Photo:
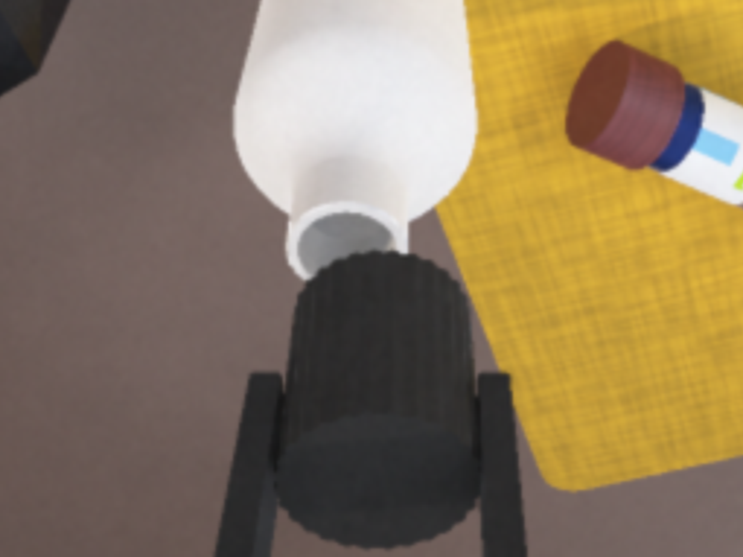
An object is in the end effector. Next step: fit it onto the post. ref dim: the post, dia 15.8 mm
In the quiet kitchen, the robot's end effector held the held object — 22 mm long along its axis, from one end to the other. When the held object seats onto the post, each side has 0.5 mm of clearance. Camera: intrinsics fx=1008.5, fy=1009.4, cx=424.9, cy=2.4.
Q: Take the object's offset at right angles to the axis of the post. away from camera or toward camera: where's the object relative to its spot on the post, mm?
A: toward camera, 2 mm

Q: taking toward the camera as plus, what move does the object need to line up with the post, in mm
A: -2 mm

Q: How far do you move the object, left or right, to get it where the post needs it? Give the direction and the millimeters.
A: 5 mm left

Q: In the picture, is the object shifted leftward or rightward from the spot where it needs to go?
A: It's shifted rightward.
